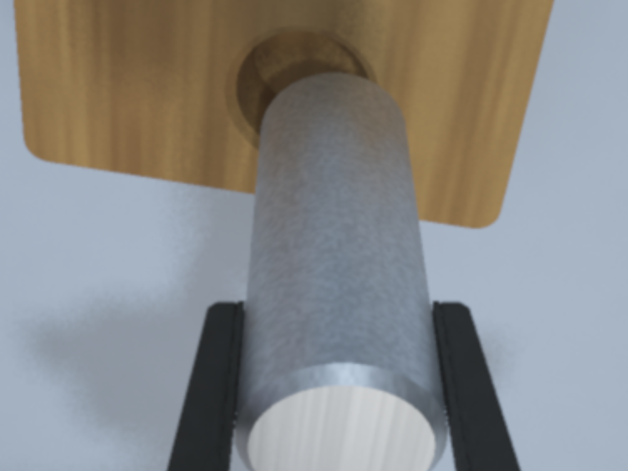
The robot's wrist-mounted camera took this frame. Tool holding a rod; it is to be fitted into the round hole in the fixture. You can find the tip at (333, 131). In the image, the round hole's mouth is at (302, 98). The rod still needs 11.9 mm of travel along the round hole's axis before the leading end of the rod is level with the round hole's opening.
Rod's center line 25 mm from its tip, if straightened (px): (317, 201)
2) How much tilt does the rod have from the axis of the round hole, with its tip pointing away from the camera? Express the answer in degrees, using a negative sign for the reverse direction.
-1
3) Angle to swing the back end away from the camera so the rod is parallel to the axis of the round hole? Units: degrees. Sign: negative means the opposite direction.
-1
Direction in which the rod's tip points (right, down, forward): [0.00, -0.58, 0.81]
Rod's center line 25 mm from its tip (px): (335, 207)
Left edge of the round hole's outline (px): (235, 81)
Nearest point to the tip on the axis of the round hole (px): (293, 126)
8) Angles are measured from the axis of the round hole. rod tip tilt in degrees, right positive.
-8
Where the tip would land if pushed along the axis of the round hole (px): (339, 103)
